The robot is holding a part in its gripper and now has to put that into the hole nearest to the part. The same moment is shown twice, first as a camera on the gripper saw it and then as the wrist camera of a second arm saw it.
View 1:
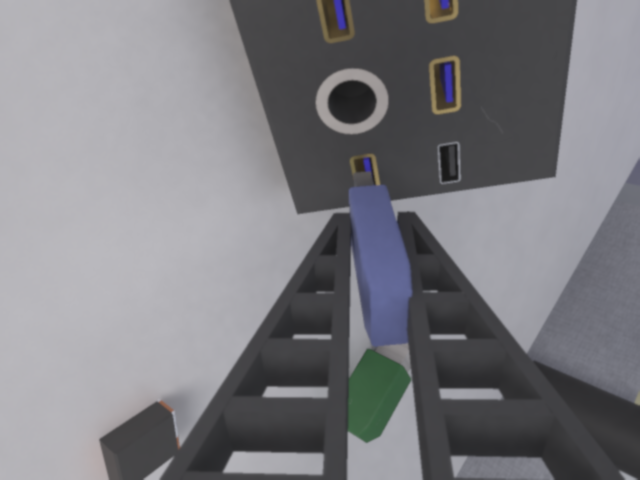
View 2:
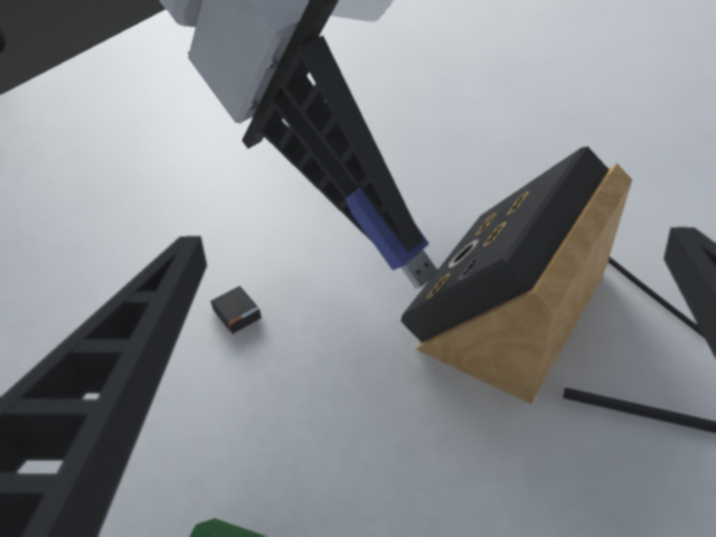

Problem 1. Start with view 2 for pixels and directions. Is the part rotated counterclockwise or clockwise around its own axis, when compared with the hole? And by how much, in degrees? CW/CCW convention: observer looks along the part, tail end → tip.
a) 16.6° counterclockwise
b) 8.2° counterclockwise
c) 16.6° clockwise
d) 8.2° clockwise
d

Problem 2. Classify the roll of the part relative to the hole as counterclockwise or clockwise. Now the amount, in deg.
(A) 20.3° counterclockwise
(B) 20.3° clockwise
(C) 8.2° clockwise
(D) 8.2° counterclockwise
C

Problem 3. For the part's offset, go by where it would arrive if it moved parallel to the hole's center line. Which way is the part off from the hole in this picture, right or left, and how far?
Left, 1.6 mm

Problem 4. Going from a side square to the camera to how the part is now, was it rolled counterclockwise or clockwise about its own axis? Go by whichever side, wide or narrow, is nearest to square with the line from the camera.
Counterclockwise

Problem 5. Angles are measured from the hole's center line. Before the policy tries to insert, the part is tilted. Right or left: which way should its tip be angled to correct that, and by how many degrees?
Right, 8.7 degrees

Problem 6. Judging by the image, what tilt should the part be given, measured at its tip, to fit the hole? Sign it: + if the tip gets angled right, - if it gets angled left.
8.7°

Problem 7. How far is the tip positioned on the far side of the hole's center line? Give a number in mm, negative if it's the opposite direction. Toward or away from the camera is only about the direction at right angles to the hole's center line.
0.3

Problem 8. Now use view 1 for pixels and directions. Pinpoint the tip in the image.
(362, 191)

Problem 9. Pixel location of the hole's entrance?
(365, 176)

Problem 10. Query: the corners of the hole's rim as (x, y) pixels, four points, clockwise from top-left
(353, 159), (371, 156), (377, 192), (360, 195)

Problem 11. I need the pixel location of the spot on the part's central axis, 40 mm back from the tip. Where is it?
(384, 290)

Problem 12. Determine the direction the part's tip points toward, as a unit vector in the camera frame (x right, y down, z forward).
[-0.05, -0.59, 0.81]

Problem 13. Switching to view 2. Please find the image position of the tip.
(427, 280)

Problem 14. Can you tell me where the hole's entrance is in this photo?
(438, 286)

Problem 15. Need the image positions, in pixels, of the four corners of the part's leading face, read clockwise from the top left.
(415, 289), (433, 273), (439, 271), (421, 287)

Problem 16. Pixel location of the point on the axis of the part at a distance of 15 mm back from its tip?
(407, 251)

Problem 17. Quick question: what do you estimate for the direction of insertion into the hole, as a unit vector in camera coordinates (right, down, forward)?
[0.70, 0.71, 0.09]

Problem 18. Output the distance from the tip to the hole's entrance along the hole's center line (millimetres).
4.9 mm

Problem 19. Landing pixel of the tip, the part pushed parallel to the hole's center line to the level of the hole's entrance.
(435, 288)

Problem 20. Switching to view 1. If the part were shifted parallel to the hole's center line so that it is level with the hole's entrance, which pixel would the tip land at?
(361, 180)
